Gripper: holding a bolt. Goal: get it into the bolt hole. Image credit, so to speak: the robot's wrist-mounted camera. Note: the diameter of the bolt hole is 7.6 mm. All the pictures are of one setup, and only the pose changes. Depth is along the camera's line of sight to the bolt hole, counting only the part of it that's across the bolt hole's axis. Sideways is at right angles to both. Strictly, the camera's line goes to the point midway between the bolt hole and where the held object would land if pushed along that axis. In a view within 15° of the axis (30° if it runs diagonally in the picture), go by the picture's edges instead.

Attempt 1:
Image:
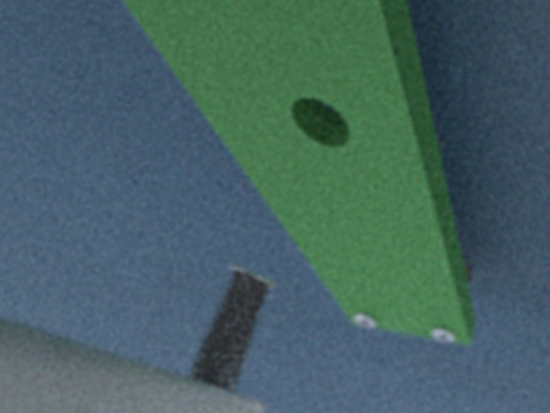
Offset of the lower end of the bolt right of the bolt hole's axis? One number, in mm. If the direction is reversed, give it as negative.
-0.7
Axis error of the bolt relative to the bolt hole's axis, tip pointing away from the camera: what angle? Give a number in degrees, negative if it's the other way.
-19

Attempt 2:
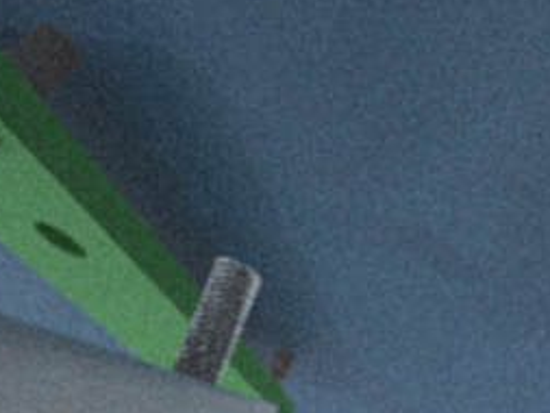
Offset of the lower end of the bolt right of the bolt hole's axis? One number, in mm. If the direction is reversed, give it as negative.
19.3
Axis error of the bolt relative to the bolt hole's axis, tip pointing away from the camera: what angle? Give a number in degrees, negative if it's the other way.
-4
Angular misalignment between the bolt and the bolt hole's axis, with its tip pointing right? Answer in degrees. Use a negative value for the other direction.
-8
